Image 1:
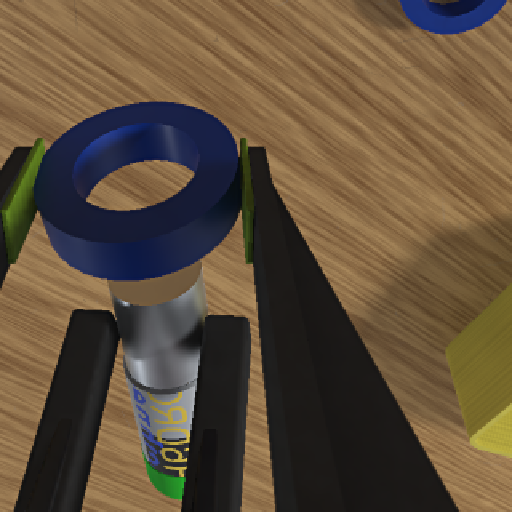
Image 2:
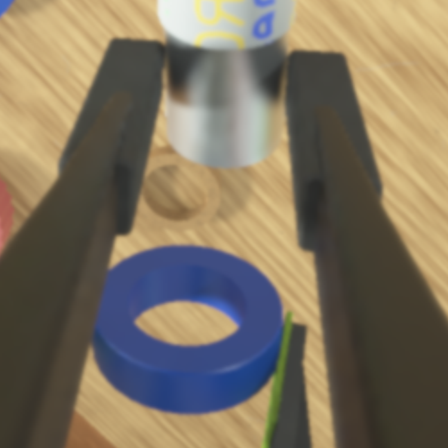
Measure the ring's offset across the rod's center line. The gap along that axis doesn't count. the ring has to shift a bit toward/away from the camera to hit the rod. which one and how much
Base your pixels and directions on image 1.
away, 15 mm

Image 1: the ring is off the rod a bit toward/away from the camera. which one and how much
toward, 15 mm

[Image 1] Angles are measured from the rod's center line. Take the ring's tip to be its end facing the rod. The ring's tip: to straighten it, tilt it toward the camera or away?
Toward, by 9.4°.

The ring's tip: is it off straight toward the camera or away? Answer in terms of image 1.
Away, by 9.4°.

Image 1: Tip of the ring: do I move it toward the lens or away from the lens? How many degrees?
Toward the lens, 9.4°

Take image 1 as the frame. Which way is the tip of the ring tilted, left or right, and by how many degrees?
Right, 1.8 degrees
